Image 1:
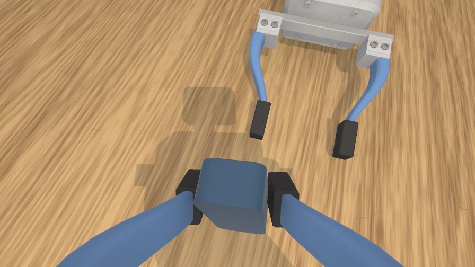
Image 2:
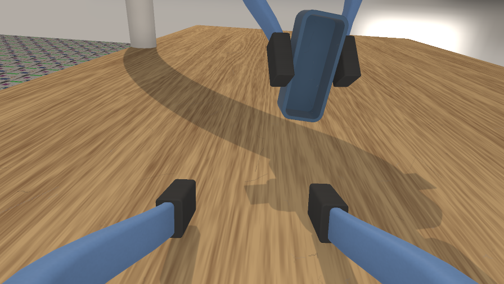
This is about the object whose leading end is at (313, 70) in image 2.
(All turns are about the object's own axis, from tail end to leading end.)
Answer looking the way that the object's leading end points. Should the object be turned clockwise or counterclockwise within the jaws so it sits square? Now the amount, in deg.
clockwise, 7°

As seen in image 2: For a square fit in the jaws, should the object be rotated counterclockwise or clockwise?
counterclockwise

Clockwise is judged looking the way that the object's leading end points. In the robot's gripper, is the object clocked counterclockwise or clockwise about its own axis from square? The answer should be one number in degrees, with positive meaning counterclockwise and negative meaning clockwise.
7

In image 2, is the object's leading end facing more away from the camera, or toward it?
toward
